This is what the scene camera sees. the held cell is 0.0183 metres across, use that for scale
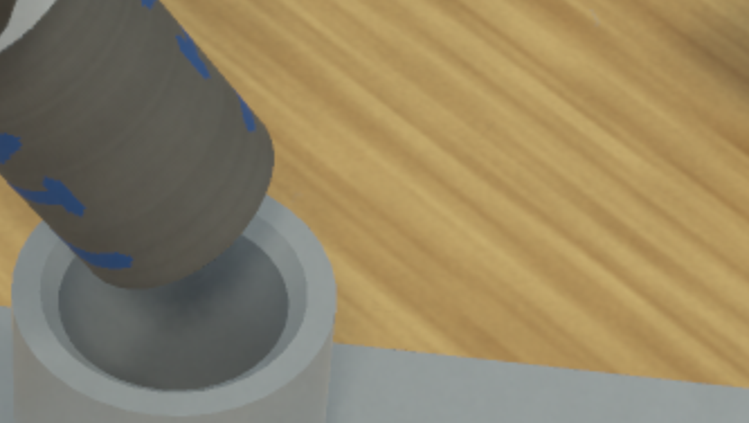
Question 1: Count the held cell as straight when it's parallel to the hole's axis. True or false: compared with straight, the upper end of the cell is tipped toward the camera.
True
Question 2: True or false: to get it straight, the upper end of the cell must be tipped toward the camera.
False
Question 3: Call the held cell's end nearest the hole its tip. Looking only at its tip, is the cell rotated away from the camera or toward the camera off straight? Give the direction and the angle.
Away from the camera, 2°
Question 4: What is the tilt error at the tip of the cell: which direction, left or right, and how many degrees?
Right, 33°
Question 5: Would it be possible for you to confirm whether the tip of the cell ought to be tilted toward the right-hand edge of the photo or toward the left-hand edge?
It ought to be tilted toward the left-hand edge.
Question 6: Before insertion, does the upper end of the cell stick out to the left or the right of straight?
left
